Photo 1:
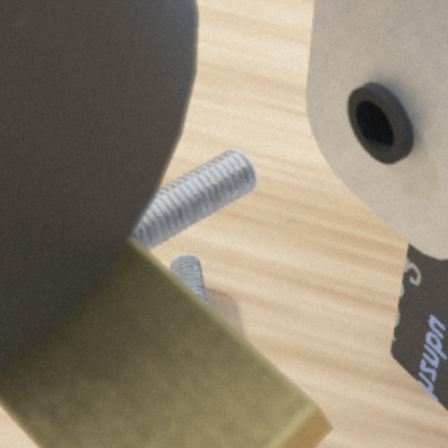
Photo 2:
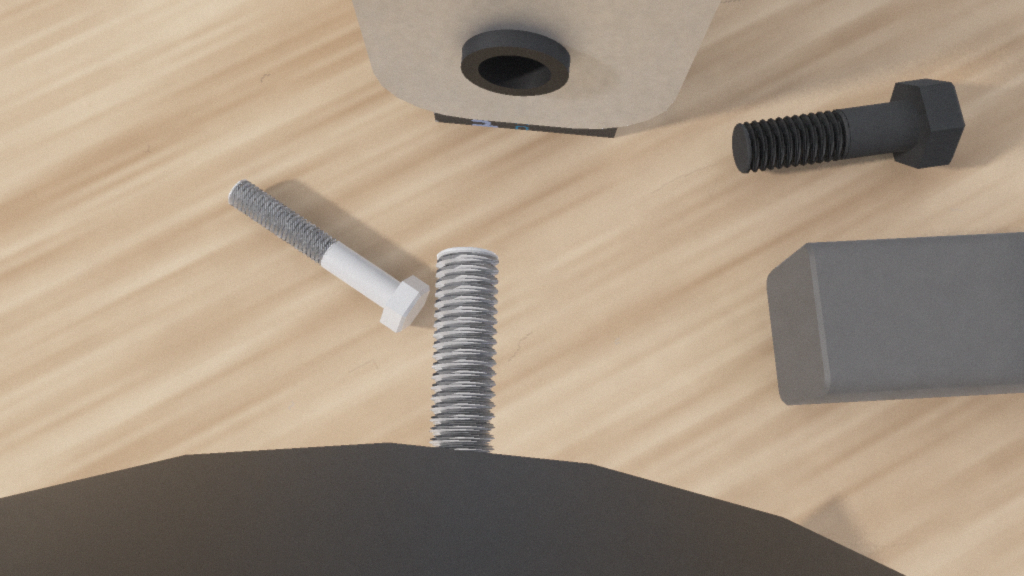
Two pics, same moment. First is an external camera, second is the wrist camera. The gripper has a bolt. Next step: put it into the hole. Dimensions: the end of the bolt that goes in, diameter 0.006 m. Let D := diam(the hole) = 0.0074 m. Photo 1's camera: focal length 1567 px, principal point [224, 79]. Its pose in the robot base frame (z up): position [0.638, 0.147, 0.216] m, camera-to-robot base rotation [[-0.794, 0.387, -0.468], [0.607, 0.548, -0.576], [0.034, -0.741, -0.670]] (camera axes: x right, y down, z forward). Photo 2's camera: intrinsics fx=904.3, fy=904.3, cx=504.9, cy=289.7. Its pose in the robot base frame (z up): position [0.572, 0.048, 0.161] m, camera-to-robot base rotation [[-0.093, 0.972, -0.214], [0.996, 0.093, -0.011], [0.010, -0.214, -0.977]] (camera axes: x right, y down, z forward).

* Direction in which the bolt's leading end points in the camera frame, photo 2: [0.02, -0.97, 0.26]
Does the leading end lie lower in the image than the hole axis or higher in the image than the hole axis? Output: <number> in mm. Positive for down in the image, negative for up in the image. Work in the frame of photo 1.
-3.0
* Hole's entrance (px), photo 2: [514, 72]
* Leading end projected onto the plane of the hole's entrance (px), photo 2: [488, 63]
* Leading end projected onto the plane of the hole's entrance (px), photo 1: [362, 106]
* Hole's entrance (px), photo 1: [374, 126]
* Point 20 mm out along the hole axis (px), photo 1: [252, 192]
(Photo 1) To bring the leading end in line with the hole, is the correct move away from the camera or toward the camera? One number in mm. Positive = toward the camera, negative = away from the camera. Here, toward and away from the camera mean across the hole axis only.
0.3
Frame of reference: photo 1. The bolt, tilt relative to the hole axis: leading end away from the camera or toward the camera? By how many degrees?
5° away
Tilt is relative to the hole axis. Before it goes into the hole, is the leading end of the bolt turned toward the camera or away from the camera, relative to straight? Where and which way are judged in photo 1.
away
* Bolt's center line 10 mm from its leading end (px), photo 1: [179, 204]
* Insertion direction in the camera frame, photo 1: [0.79, -0.39, 0.47]
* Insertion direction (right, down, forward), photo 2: [0.09, -0.97, 0.21]
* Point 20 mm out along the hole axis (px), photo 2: [495, 266]
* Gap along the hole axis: 19.6 mm
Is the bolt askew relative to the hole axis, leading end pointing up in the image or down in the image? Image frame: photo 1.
Up
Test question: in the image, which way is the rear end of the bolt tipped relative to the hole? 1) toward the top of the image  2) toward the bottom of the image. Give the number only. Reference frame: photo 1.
2
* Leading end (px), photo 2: [467, 255]
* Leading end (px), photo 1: [242, 169]
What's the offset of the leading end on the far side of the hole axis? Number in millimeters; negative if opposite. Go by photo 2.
-1.4
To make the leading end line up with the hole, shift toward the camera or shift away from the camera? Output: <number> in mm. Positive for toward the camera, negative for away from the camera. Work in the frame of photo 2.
-1.4
